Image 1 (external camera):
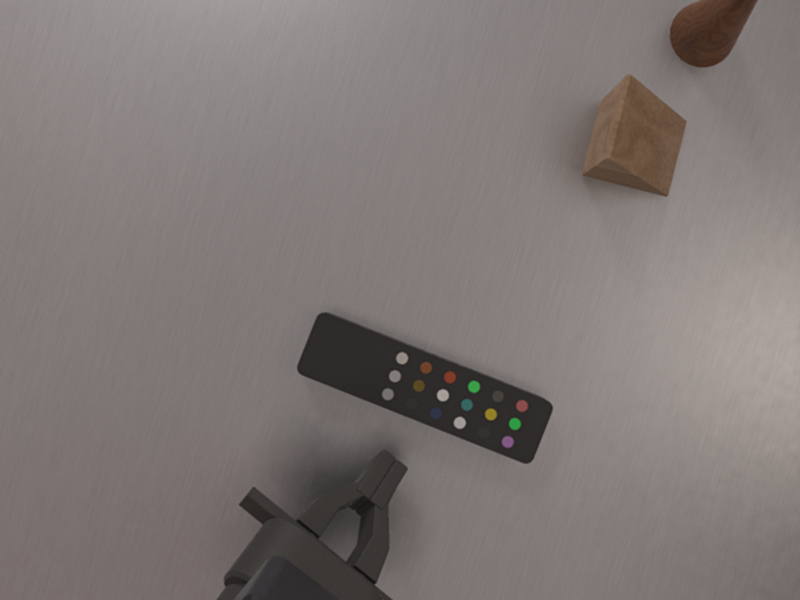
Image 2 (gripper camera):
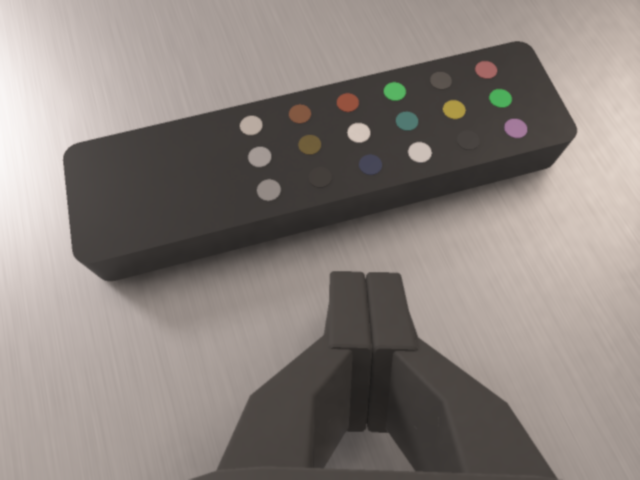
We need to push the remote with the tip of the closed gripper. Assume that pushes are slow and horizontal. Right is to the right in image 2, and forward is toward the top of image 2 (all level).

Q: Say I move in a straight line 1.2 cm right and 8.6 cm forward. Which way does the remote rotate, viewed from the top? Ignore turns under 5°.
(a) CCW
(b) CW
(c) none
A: a
